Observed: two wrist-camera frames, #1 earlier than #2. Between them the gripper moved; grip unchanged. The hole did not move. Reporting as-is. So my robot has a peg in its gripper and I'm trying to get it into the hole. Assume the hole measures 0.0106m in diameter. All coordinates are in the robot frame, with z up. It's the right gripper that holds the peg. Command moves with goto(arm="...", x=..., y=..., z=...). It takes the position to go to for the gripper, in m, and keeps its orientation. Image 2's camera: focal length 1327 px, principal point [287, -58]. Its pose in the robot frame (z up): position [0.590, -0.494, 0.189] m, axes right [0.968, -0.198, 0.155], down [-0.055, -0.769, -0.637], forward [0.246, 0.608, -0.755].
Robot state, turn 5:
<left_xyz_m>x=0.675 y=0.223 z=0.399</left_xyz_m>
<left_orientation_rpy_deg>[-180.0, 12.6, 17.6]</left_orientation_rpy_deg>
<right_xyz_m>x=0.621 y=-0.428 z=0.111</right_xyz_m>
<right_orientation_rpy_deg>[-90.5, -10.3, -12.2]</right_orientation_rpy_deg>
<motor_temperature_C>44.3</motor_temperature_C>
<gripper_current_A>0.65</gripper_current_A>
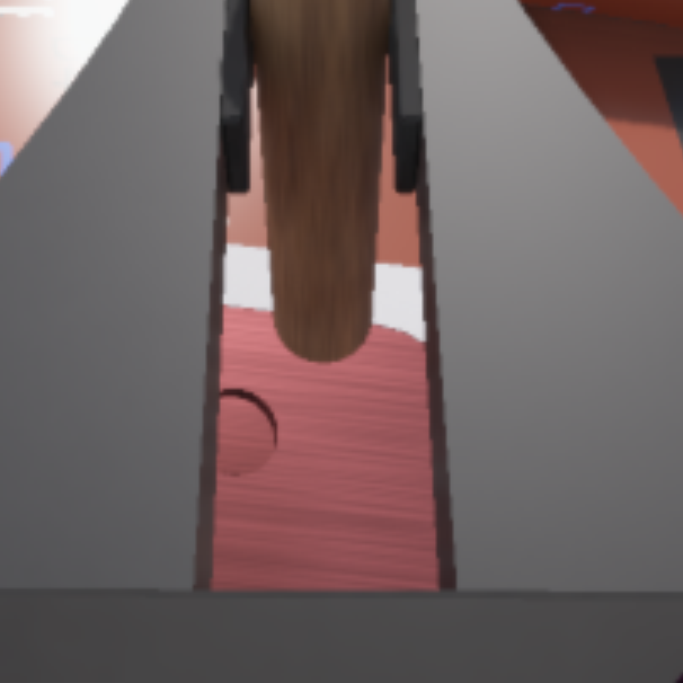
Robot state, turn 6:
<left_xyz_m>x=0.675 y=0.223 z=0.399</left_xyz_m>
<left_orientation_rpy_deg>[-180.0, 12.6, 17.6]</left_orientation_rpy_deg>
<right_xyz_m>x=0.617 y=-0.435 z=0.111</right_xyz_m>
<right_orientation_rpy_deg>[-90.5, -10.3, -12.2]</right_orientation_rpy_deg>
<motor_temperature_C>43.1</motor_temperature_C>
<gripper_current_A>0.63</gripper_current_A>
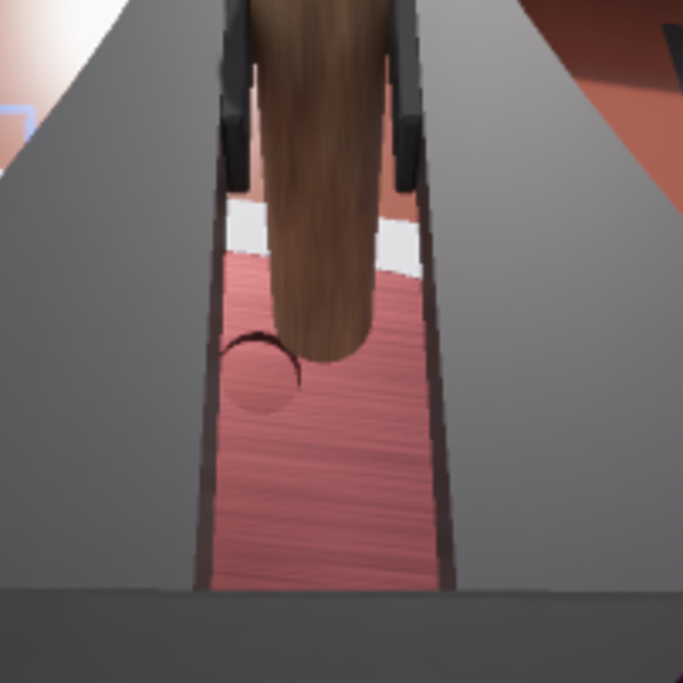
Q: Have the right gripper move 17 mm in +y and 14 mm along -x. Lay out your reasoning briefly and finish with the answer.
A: Now at x=0.617 y=-0.435 z=0.111
Move by x=-0.014 y=0.017 z=0.000
x: 0.617 - 0.014 = 0.603
y: -0.435 + 0.017 = -0.418
z: 0.111 + 0.000 = 0.111
Final answer: goto(arm="right", x=0.603, y=-0.418, z=0.111)

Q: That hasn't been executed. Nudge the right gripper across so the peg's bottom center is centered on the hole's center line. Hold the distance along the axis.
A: goto(arm="right", x=0.616, y=-0.428, z=0.111)
